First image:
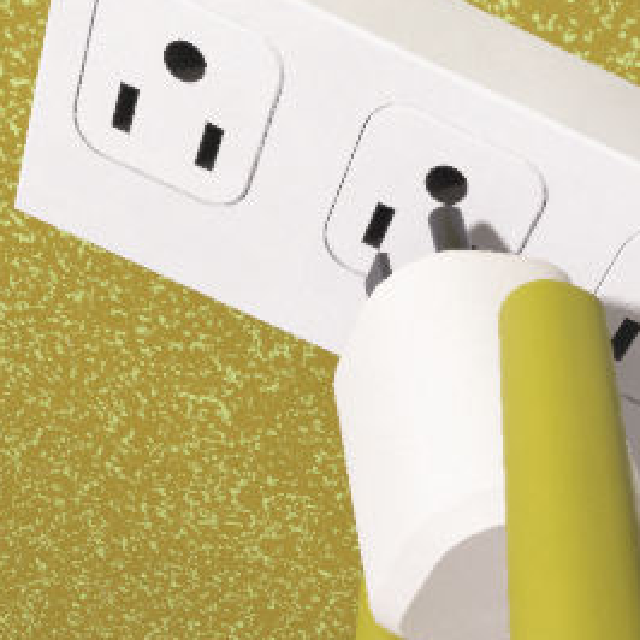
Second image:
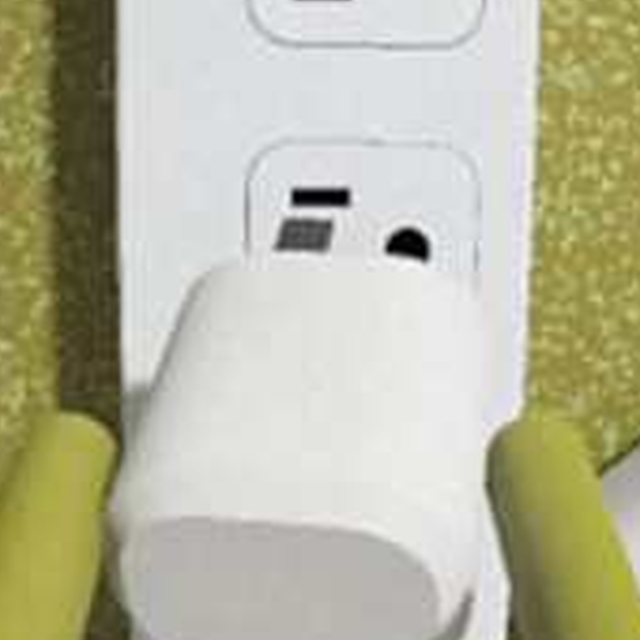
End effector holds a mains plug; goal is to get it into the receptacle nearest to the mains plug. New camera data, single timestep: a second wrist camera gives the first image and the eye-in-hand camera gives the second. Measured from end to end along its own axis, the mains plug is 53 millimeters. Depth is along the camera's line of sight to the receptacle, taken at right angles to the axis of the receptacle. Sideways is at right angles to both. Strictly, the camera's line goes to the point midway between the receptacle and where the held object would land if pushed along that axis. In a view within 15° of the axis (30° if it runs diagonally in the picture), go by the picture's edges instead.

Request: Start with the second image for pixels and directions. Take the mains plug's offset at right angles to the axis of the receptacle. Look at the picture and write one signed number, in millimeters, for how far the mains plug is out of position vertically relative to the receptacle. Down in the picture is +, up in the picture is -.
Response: +1.4 mm
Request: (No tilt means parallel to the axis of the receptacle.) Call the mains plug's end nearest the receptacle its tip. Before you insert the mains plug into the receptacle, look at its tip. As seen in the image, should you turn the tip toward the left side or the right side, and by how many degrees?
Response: The left side, 6 degrees
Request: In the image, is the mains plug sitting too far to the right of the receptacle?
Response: No
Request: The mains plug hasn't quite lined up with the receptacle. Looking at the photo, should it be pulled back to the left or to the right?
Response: It should be pulled back to the right.
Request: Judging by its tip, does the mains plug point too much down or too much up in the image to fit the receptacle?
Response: up
